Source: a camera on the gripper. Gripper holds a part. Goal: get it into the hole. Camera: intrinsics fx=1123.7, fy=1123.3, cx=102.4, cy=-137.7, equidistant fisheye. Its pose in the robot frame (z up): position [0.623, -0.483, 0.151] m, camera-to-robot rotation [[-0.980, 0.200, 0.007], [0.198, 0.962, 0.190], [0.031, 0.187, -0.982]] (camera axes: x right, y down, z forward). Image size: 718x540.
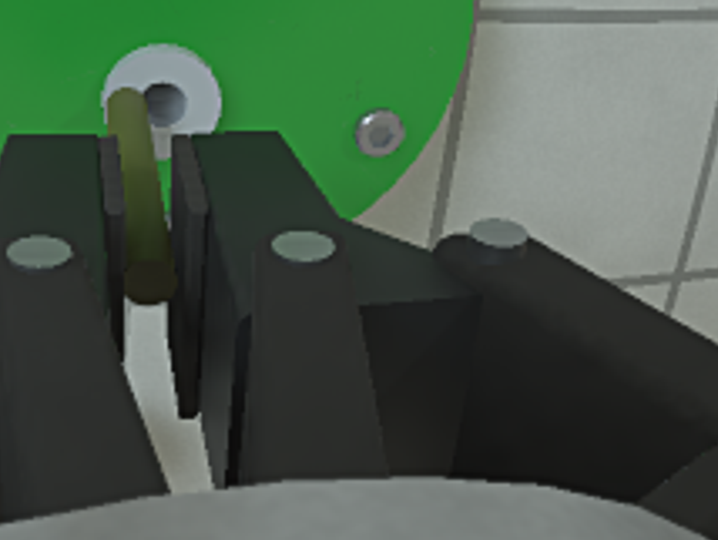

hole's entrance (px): (162, 106)
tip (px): (126, 106)
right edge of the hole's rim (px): (186, 102)
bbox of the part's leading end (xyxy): [105, 87, 146, 124]
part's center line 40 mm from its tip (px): (147, 273)
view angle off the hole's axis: 24°
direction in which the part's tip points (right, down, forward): [-0.03, -0.19, 0.98]
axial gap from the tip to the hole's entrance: 0 mm
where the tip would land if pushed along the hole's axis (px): (126, 105)
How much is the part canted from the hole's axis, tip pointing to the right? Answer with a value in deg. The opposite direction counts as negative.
0
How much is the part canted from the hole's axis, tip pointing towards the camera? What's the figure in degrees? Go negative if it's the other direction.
0
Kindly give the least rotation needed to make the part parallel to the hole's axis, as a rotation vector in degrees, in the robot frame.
[0, 0, 0]
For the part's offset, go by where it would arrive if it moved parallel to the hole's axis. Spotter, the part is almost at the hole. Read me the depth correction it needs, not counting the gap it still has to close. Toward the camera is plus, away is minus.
-1 mm
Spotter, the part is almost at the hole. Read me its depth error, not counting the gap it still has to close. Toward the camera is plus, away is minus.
+1 mm
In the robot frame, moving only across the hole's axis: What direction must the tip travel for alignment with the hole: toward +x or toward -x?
-x
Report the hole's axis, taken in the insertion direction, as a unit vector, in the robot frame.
[0.00, 0.00, -1.00]
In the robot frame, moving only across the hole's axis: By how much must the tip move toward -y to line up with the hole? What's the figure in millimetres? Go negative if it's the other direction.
-1
